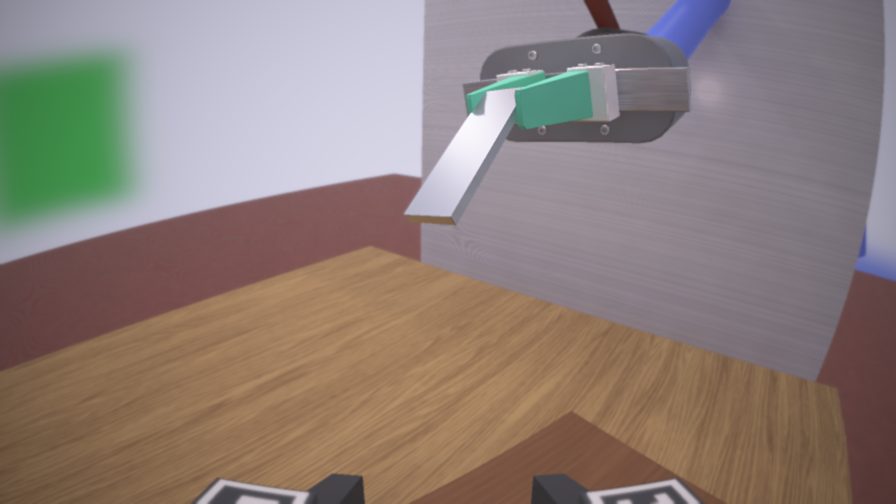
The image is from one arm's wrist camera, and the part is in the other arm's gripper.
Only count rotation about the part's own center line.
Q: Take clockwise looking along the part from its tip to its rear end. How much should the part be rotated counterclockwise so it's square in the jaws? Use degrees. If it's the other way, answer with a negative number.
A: -1

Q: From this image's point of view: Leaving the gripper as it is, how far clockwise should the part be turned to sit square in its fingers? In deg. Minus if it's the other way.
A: 1
